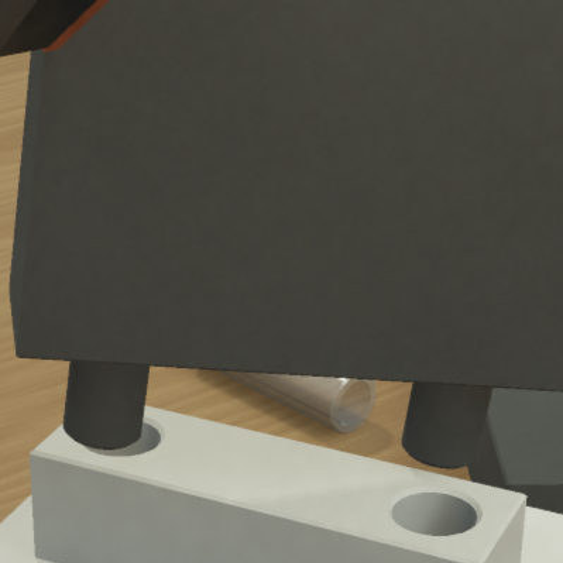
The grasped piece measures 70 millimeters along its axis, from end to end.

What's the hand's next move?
Swing the grasped piece's back end 7 degrees left and 4 degrees toward the camera, pivoting on its leading end. Twist it 33 degrees clockwise, as seen from its back end. Then push it straight in.
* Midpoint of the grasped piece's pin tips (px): [272, 443]
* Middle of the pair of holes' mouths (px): [272, 471]
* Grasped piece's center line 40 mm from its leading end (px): [331, 86]
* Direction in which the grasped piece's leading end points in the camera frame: [-0.12, 0.89, 0.44]
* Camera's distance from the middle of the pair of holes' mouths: 20.8 cm
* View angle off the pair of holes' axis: 59 degrees
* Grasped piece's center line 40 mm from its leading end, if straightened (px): [278, 90]
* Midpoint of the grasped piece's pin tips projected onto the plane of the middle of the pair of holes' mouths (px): [271, 471]
